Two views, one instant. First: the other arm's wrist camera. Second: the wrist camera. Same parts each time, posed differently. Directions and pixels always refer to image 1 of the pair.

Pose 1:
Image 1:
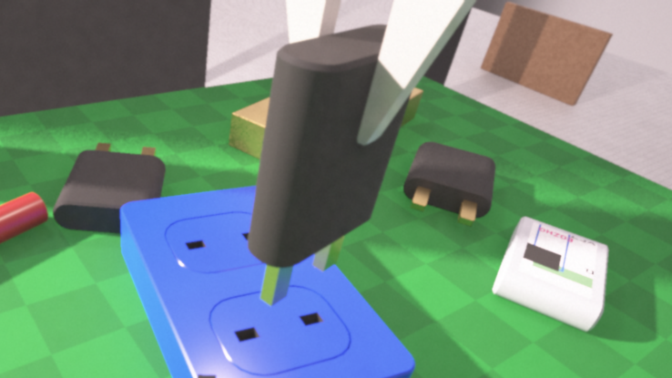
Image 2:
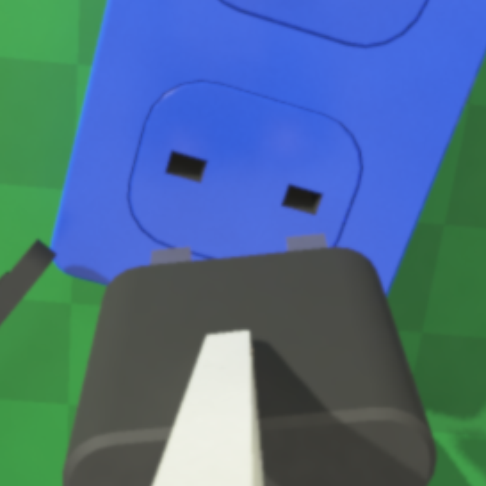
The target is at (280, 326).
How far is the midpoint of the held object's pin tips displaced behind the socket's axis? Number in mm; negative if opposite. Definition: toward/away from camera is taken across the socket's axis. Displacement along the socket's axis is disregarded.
-3.5
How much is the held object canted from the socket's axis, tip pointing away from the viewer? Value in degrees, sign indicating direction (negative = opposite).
0
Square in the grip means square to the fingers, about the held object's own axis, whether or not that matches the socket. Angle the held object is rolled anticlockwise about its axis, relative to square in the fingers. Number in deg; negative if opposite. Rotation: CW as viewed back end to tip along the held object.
-1
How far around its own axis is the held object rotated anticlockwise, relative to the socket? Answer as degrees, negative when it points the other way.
+22
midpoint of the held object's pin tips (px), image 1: (299, 281)
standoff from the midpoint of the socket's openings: 21.8 mm

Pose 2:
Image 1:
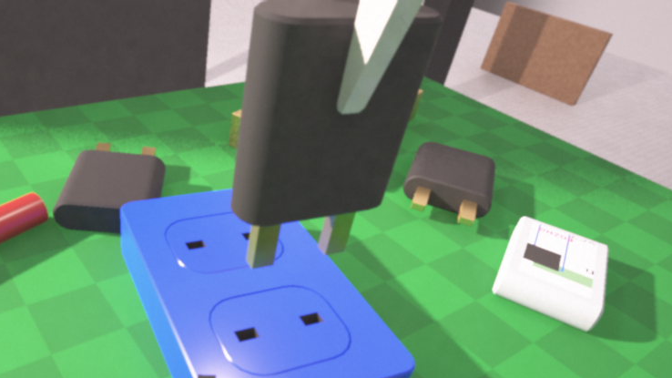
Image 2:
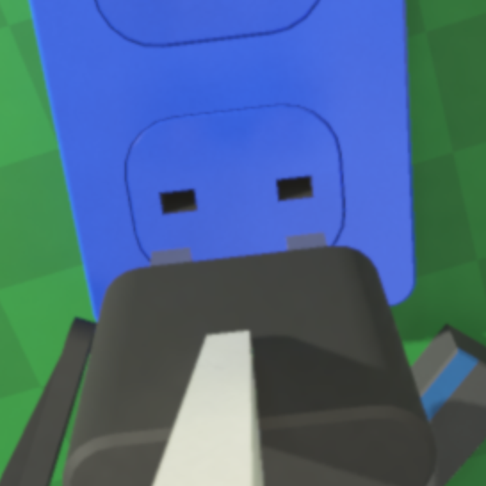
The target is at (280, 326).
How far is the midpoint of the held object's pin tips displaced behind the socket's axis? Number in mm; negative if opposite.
0.0
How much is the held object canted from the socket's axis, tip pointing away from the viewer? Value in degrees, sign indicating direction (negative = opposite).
0
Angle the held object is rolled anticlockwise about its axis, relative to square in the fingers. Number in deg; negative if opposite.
0
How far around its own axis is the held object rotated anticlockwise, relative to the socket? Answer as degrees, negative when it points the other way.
0
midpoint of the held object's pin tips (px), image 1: (295, 257)
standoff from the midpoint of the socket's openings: 26.8 mm

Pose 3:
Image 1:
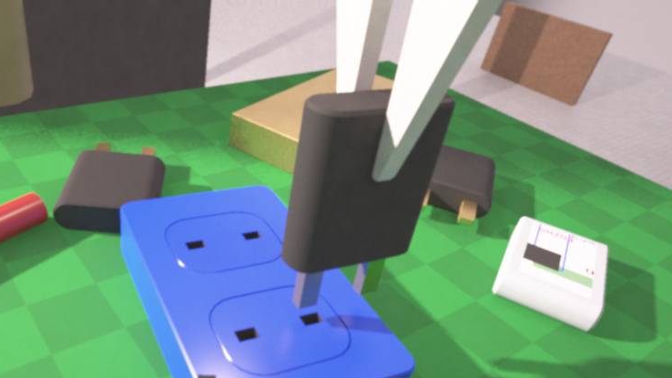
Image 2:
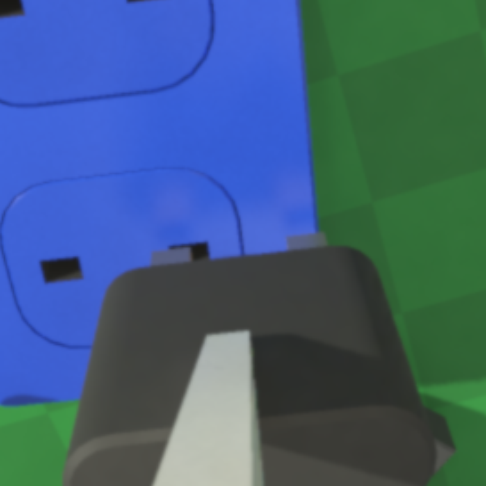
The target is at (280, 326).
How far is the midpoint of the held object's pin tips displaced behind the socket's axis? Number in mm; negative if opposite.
+14.0
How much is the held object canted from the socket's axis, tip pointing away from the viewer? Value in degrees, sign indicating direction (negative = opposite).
-3
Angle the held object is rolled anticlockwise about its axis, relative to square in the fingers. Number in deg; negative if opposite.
0
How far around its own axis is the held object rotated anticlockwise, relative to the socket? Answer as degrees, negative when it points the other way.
0
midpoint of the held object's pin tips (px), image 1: (334, 297)
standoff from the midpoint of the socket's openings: 4.9 mm

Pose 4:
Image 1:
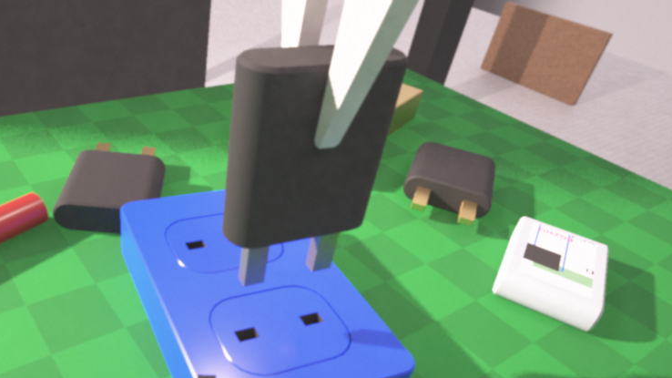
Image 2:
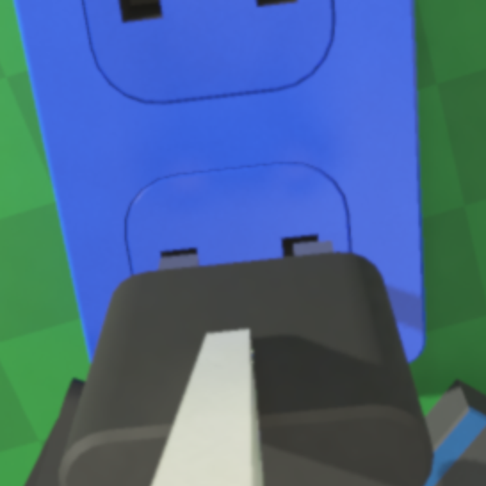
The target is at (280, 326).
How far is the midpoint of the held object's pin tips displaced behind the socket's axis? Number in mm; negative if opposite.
+5.5
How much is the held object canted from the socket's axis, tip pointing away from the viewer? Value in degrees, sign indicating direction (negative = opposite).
0
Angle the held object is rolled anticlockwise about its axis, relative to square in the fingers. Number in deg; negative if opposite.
0
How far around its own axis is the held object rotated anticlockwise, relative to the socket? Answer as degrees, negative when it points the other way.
0
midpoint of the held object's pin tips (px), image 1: (285, 274)
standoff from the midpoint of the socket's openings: 15.8 mm

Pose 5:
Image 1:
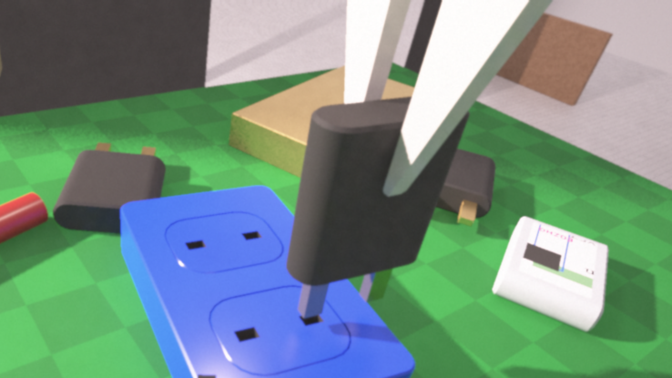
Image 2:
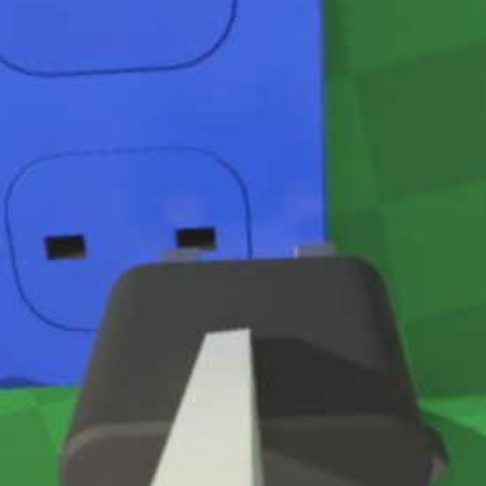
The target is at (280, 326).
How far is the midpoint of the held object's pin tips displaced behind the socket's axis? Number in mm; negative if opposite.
+11.5
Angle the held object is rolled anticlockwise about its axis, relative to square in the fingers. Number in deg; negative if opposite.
-4
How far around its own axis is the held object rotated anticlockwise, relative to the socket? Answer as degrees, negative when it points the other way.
0
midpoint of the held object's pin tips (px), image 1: (340, 304)
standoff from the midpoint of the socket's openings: 4.9 mm

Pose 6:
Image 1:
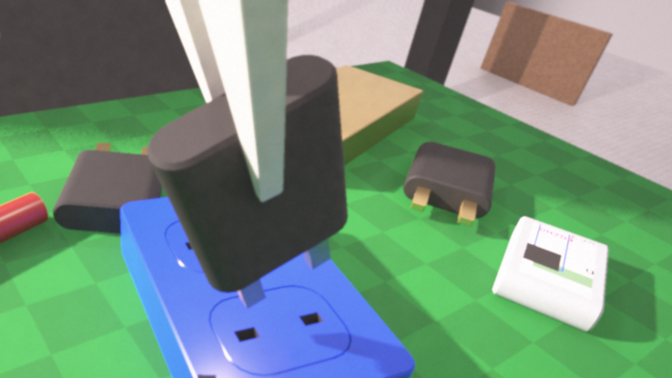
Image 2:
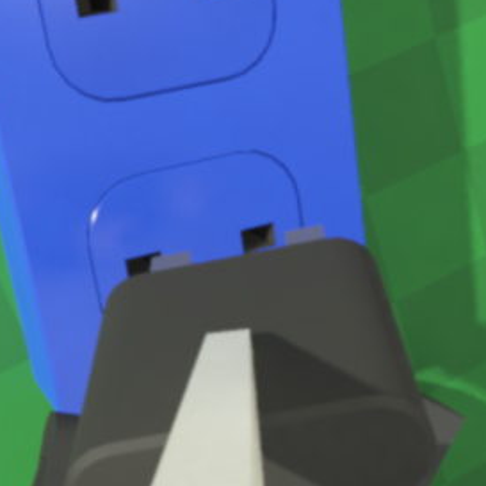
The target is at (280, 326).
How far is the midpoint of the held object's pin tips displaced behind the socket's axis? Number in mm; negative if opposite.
+3.3
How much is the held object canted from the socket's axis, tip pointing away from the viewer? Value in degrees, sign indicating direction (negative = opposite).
+20
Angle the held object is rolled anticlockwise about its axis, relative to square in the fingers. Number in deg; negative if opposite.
+5
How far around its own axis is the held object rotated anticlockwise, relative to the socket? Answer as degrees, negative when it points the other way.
+5
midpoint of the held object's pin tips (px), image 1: (286, 280)
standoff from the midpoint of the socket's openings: 15.5 mm
